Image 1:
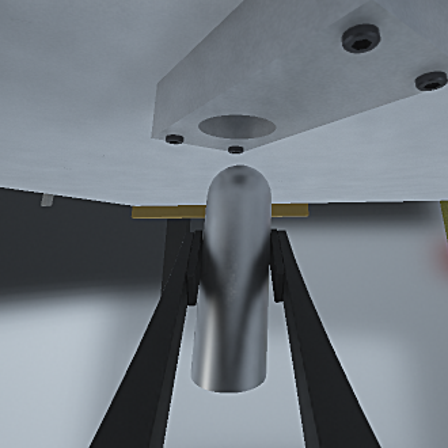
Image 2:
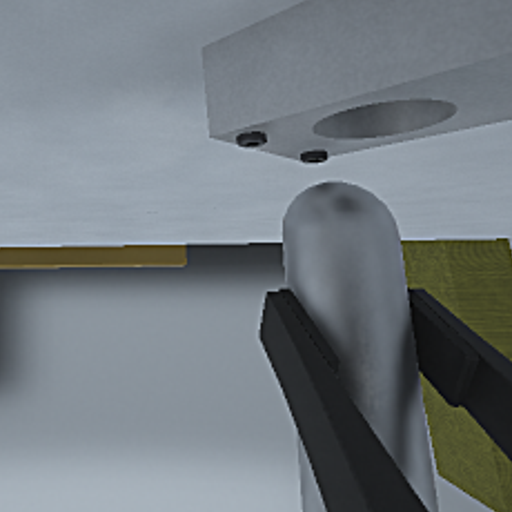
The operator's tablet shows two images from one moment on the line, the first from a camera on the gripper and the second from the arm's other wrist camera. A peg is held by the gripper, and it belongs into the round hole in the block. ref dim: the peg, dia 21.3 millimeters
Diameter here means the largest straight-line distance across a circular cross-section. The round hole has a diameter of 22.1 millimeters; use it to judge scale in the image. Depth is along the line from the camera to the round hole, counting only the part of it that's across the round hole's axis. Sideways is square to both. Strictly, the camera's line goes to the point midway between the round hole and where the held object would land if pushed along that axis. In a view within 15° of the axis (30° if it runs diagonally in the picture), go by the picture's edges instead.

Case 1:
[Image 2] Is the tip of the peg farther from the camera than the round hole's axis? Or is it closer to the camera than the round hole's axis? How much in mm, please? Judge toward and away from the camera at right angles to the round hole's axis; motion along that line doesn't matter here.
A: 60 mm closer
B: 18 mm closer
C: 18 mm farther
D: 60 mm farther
C

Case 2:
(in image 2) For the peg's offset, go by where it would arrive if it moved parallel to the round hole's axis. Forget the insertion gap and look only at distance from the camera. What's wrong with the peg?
Too far from the camera.

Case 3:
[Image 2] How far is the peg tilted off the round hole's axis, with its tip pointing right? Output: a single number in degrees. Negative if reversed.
+3

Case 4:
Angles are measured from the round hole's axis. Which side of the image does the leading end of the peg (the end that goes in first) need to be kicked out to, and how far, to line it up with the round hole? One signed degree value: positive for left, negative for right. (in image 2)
3°
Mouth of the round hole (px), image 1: (237, 128)
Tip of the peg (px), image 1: (241, 166)
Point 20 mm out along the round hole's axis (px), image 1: (236, 200)
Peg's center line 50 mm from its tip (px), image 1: (231, 336)
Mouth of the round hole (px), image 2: (380, 121)
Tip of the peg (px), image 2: (332, 183)
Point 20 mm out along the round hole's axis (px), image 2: (405, 239)
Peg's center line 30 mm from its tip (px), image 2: (349, 340)
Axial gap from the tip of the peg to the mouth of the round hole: 7 mm
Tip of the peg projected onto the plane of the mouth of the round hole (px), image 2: (327, 151)
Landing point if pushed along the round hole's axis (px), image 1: (241, 146)

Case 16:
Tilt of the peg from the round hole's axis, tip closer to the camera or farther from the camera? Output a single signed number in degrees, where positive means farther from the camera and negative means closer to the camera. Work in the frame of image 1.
-2

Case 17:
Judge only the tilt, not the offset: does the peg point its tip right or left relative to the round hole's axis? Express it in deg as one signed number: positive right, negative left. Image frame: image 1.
+3
